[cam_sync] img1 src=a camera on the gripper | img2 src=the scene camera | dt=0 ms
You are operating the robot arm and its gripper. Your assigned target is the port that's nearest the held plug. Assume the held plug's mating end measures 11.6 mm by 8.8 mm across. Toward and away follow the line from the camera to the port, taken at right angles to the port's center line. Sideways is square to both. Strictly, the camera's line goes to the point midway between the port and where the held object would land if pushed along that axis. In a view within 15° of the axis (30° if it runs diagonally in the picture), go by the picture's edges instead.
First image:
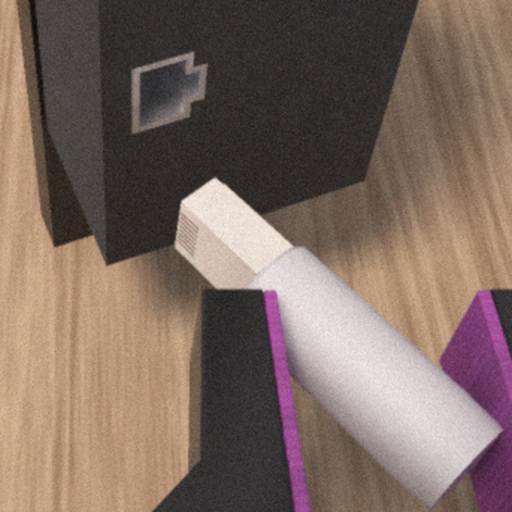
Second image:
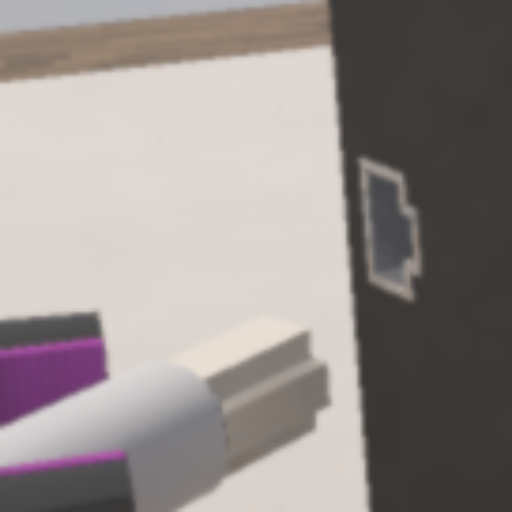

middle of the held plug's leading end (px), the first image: (193, 212)
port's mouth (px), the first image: (162, 94)
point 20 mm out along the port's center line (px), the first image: (221, 203)
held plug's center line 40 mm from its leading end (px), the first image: (415, 422)
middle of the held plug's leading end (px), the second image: (291, 372)
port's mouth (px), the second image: (386, 228)
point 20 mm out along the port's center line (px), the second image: (208, 271)
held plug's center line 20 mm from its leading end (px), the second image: (143, 445)
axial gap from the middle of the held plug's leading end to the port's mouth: 12.2 mm
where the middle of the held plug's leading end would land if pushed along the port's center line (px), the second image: (395, 342)
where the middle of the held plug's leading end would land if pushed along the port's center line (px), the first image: (161, 149)

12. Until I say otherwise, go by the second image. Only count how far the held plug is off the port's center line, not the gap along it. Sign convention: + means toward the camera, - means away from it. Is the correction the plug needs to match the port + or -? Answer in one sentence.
The correction is +.

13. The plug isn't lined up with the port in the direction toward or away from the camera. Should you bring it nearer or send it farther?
Nearer

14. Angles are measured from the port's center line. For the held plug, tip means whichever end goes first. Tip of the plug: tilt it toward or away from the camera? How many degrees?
Toward, 18°

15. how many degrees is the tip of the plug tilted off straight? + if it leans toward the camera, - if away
-18°

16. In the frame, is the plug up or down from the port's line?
It's down from the line in the frame.

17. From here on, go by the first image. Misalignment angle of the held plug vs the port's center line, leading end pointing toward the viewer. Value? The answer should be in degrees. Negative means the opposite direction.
8

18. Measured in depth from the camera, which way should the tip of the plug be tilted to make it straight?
Away from the camera

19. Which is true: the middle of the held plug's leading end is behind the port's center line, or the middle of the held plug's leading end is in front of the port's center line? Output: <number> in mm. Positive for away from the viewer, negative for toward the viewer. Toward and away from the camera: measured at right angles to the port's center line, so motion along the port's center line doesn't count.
12.5

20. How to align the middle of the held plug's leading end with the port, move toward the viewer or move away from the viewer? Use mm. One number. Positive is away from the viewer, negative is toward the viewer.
-12.5
